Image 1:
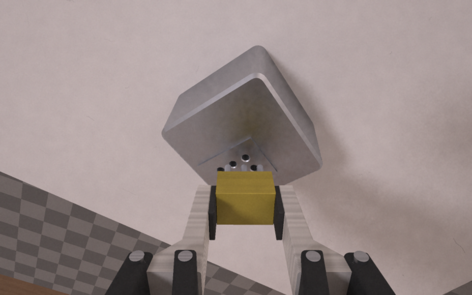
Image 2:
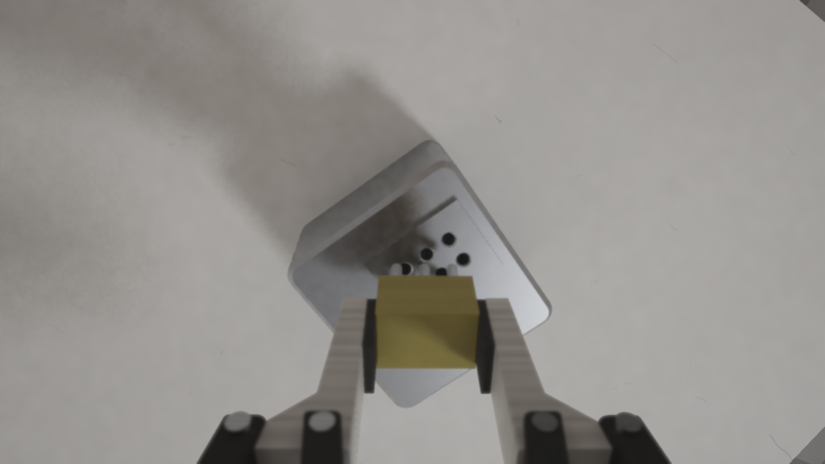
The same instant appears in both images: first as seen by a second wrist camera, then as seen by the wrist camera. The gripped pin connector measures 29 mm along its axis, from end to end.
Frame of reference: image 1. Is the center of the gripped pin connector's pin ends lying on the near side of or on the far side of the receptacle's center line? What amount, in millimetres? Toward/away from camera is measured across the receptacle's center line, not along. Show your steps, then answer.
Image 1: tip at (243, 173), receptacle at (237, 169)
Image 2: tip at (424, 280), receptacle at (434, 264)
Let g be the gap along the axis, d the offset away from image 1's camera, and s the offset to the right in image 1
s ≈ 3.6 mm
In image 1 it looks 1.8 mm out along the axis: 0.64 g + 0.77 d - 0.01 s = 1.8
In image 2 it looks 3.3 mm out along the axis: 0.39 g - 0.86 d - 0.32 s = 3.3
Solving: g = 5.9 mm, d = -2.5 mm
Final answer: 2.5 mm to the near side

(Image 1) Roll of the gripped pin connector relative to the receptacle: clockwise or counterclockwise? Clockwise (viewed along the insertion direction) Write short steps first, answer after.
Across its tip, its midline runs from (225, 173) to (261, 174)
Matched to the receptacle, that would run from (229, 182) to (258, 165)
So it's rolled about 35° clockwise
Final answer: Clockwise

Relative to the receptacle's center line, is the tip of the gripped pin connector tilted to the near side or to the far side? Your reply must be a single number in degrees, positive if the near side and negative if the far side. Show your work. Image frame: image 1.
If it were straight, the gripped pin connector would be seen about 40° from end-on
It's seen about 32° from end-on
Its back end leans 40 - 32 = 8° to the near side, so its tip points to the far side
Final answer: -8
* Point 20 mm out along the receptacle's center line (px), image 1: (234, 196)
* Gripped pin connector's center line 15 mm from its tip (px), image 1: (244, 191)
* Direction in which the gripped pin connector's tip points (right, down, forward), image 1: [-0.01, -0.46, 0.89]
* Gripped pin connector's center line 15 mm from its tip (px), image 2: (425, 309)
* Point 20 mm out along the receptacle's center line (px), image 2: (443, 292)
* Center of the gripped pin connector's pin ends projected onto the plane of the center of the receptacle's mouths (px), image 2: (422, 272)
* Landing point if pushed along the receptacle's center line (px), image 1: (244, 166)

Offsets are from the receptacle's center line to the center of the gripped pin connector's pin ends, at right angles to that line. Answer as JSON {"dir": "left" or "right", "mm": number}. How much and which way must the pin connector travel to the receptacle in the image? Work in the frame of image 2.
{"dir": "right", "mm": 4.2}
